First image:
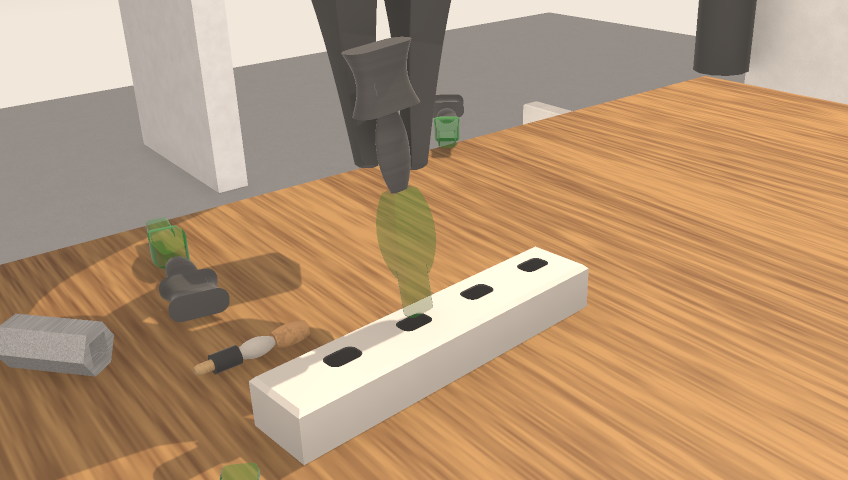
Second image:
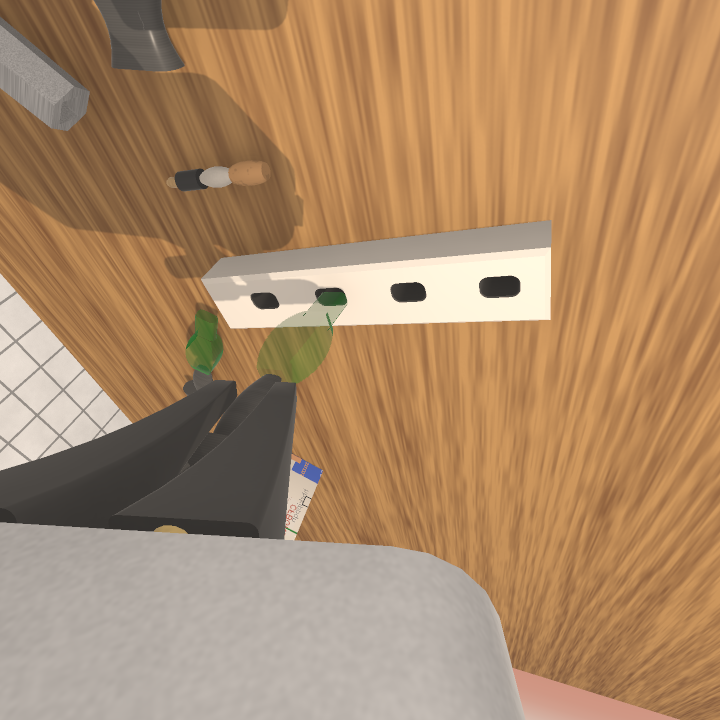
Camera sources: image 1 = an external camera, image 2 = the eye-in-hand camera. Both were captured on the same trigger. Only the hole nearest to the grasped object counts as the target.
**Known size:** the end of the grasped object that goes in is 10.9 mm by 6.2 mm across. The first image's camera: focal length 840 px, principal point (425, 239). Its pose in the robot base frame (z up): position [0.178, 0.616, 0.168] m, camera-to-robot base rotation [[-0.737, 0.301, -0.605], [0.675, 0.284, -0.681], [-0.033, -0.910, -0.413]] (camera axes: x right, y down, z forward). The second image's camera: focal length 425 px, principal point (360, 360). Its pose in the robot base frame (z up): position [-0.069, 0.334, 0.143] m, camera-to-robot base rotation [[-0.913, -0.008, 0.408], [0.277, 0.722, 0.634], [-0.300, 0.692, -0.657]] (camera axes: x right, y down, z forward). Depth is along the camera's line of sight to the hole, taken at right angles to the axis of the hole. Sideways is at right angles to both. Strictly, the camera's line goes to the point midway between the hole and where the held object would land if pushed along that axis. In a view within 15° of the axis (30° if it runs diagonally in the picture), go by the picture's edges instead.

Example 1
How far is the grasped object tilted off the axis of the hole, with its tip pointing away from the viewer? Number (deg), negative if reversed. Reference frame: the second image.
1
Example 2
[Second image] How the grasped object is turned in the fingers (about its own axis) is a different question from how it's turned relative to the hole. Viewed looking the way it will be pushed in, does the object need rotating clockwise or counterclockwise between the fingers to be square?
clockwise
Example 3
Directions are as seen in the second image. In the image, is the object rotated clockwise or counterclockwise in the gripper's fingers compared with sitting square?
counterclockwise
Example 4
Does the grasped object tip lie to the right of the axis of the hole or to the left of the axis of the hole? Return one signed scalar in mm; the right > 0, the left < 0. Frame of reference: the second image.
2
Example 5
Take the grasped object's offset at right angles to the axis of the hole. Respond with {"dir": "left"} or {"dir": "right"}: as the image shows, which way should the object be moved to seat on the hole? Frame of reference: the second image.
{"dir": "left"}
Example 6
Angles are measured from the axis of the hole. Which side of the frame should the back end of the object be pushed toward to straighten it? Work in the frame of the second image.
Right
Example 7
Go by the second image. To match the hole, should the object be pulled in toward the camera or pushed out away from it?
Pushed out
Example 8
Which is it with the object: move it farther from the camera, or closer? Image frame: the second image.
Move it farther from the camera, 3 mm.
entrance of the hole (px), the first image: (414, 322)
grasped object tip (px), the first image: (418, 310)
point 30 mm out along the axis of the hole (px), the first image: (410, 245)
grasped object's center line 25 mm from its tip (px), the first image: (408, 247)
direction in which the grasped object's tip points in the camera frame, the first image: [0.13, 0.91, 0.40]
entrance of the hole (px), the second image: (330, 297)
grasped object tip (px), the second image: (334, 298)
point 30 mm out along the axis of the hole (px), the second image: (301, 348)
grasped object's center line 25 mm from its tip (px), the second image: (304, 337)
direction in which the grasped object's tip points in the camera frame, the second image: [0.38, -0.63, 0.67]
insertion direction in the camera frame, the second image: [0.30, -0.69, 0.66]
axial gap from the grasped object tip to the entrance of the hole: 3 mm
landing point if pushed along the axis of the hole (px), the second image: (337, 294)
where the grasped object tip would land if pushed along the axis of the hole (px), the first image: (418, 317)
